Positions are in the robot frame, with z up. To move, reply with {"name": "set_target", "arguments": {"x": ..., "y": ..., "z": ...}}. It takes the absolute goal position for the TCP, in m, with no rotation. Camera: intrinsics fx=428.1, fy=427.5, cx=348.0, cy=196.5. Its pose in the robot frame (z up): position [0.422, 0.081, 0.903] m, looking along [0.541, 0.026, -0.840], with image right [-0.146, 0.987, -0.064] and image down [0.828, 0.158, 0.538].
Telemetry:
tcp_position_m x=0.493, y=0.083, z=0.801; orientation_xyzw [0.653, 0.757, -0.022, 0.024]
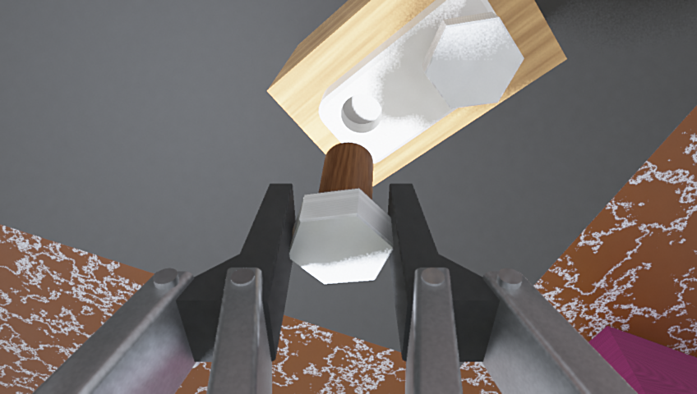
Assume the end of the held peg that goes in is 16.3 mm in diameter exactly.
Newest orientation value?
[0.653, 0.757, -0.022, 0.024]
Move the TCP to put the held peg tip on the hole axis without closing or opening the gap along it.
{"name": "set_target", "arguments": {"x": 0.490, "y": 0.085, "z": 0.801}}
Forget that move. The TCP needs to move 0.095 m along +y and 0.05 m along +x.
{"name": "set_target", "arguments": {"x": 0.543, "y": 0.178, "z": 0.801}}
